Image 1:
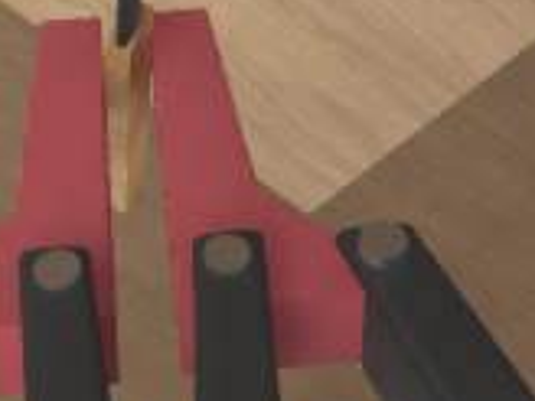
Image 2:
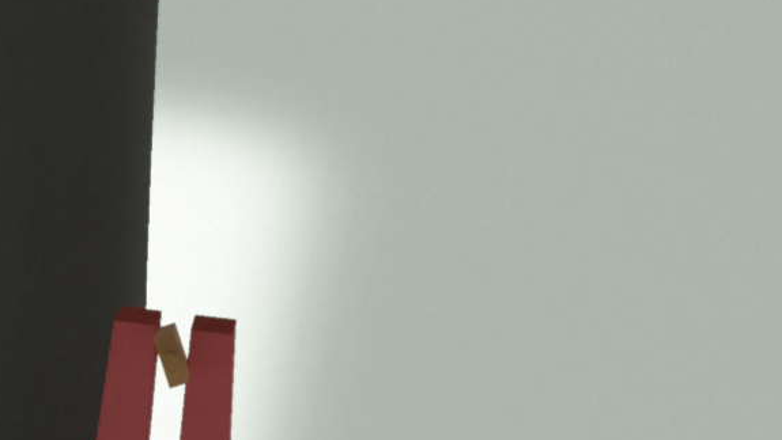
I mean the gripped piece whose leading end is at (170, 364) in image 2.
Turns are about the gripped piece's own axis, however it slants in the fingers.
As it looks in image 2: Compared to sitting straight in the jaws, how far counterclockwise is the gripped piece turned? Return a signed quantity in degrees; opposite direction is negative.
24
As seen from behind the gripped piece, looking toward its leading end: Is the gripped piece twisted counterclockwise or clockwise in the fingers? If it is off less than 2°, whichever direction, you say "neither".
clockwise
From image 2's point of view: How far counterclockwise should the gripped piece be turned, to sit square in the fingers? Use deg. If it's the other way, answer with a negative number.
-24
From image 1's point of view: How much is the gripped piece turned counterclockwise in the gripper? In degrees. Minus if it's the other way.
-24
